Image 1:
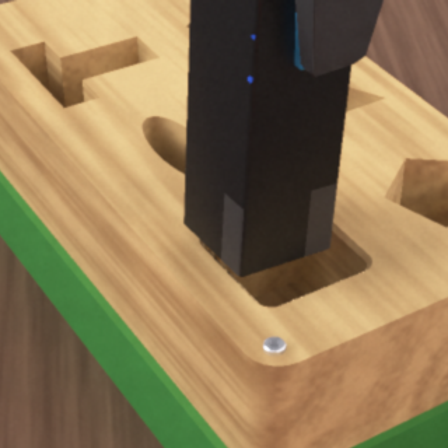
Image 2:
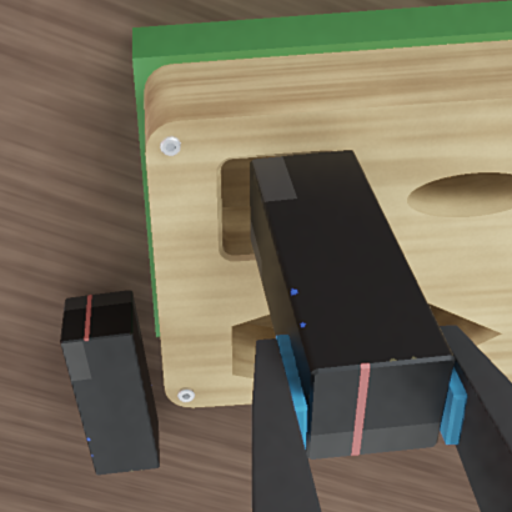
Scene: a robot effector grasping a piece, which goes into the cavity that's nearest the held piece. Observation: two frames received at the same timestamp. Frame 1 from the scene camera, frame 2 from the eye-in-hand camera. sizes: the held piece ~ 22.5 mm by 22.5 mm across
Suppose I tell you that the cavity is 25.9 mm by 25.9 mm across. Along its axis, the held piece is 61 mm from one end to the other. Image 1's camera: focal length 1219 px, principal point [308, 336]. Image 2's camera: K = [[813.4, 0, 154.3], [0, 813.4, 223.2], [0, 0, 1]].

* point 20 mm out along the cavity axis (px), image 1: [288, 170]

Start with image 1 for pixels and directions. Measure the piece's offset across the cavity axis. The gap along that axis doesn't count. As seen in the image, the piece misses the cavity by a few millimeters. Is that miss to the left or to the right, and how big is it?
To the left, 6.0 mm

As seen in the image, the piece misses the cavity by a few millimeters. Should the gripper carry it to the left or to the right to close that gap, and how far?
To the right, 6.0 mm
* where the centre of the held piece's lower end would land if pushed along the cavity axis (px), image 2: [298, 190]
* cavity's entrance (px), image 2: [279, 208]
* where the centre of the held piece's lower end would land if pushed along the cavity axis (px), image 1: [256, 246]

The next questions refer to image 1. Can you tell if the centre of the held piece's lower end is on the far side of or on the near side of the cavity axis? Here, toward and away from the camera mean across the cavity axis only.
far side
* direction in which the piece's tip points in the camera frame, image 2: [-0.06, -0.60, 0.80]

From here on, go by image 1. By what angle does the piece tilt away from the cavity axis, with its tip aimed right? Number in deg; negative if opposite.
-3

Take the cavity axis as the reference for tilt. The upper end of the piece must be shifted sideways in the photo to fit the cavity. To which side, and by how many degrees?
Left, 3°
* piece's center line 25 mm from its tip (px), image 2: [326, 269]

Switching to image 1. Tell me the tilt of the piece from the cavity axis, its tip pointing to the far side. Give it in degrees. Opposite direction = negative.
-4

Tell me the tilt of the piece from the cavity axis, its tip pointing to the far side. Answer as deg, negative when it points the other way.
-4
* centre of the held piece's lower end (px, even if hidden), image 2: [300, 195]
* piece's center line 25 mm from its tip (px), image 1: [264, 128]
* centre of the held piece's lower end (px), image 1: [256, 236]
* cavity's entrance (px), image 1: [285, 250]
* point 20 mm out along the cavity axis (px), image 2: [293, 258]
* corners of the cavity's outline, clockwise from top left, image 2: [220, 161], [339, 153], [333, 251], [223, 258]
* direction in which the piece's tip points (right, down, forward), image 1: [-0.09, 0.78, 0.62]
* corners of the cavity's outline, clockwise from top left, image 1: [199, 237], [302, 199], [372, 263], [266, 307]

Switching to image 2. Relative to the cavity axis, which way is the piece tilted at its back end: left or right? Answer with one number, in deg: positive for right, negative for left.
+1
